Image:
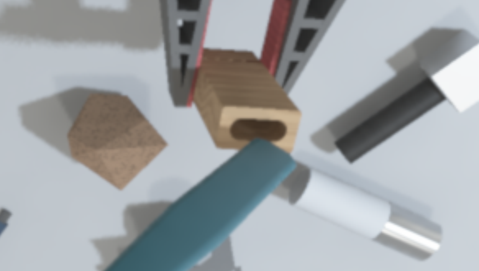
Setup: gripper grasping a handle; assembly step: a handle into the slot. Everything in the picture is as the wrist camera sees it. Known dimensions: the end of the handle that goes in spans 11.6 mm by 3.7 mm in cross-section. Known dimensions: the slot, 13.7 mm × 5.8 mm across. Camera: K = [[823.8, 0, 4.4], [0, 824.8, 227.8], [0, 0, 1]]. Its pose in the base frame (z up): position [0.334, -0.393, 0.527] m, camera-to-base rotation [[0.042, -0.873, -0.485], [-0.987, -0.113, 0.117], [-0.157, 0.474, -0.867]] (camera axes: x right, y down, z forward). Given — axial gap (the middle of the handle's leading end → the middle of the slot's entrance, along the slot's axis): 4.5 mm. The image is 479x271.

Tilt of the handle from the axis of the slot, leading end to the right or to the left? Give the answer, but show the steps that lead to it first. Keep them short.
Leading end at (277, 151)
50 mm back along its center line: (208, 212)
If it were straight, that would be at (350, 262)
The difference has a component of 136.9 px to the left
At about 5.45 px/mm, that's 136.9 / 5.45 = 25.1 mm
Its tail end leans asin(25.1 / 50) = 30° that way, so its leading end points to the right
Answer: Right
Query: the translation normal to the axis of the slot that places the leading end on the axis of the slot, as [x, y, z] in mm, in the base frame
[3.2, 3.9, 0.6]
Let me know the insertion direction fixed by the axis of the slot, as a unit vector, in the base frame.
[0.00, 0.14, -0.99]
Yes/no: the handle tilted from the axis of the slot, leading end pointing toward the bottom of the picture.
Yes
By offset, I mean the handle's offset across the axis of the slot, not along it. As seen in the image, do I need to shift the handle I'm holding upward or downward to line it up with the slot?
upward
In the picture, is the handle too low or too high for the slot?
It's too low in the picture.
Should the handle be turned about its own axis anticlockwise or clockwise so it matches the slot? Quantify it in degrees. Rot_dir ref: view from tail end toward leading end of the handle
19° anticlockwise
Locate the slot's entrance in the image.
(258, 130)
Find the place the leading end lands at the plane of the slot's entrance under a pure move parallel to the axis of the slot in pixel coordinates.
(272, 143)
